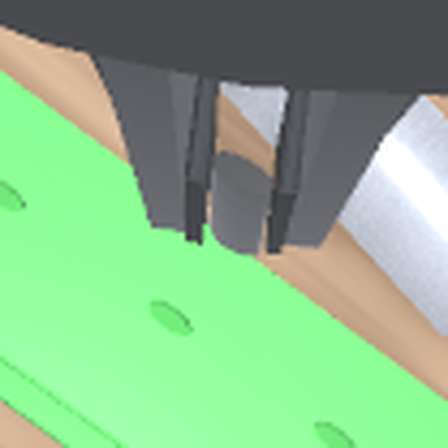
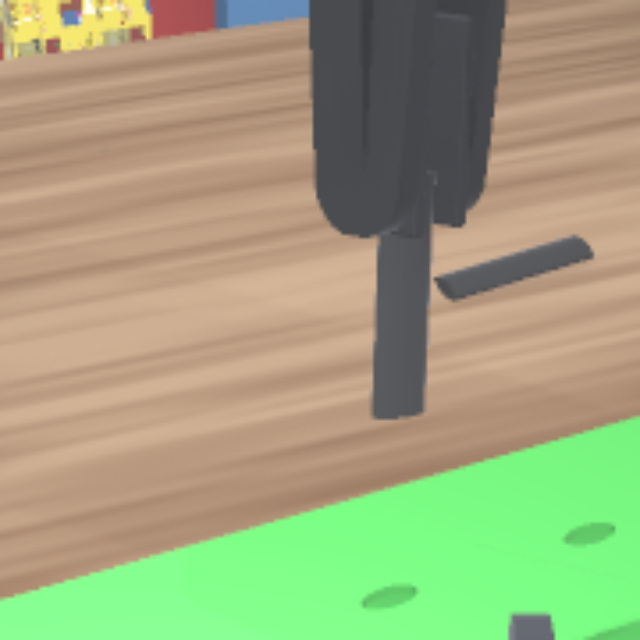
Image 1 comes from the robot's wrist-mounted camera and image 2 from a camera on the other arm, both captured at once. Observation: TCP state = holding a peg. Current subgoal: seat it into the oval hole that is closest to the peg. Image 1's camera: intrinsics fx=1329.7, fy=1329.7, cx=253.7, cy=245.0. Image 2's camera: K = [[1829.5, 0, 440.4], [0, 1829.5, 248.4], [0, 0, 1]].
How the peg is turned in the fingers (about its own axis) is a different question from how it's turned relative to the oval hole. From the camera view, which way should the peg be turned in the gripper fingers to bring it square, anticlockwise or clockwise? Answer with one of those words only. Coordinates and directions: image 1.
anticlockwise
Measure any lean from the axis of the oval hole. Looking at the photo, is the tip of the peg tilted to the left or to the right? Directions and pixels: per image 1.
To the right.
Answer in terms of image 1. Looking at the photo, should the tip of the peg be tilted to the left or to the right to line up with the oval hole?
To the left.
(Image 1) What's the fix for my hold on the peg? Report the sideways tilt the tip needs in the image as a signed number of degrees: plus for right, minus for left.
-17°
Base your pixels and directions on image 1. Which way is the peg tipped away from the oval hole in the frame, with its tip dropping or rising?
rising
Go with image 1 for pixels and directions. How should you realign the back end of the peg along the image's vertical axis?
Tilt it up
